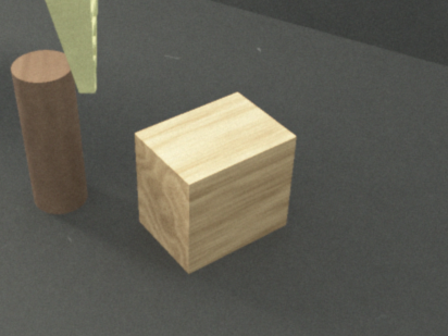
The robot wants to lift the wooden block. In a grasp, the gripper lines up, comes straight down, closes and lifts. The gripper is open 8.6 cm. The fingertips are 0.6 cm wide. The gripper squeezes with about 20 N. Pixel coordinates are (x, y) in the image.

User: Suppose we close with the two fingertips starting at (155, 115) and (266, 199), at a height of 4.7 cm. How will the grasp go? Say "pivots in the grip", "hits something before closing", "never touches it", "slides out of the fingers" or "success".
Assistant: success
